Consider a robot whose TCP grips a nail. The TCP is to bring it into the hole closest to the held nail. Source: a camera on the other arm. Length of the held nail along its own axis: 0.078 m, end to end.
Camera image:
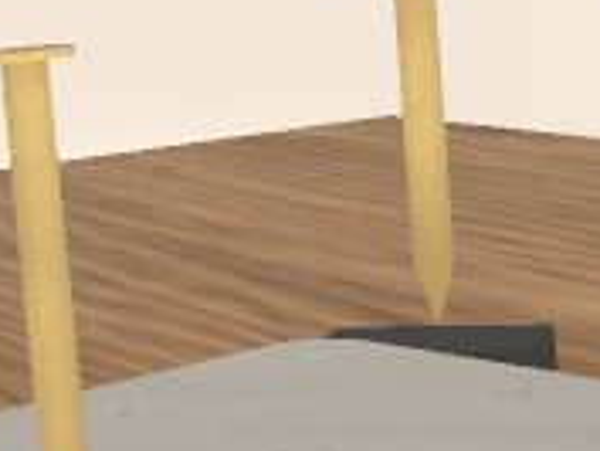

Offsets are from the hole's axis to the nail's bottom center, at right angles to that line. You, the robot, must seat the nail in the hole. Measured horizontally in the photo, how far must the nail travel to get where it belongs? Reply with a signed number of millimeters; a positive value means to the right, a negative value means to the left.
+8.1 mm
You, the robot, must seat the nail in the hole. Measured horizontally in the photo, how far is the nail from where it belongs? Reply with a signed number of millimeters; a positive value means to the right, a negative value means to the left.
-8.1 mm
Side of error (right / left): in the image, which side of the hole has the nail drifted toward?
Left
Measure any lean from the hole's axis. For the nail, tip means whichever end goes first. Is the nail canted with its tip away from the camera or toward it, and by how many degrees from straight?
Tip away from the camera, 9°
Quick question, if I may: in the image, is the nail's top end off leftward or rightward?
It is off 2° rightward.
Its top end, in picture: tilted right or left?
right
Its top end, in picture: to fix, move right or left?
left
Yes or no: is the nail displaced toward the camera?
No
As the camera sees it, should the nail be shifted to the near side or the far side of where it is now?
the near side
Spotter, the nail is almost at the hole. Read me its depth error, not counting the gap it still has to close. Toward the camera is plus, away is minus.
-6.0 mm
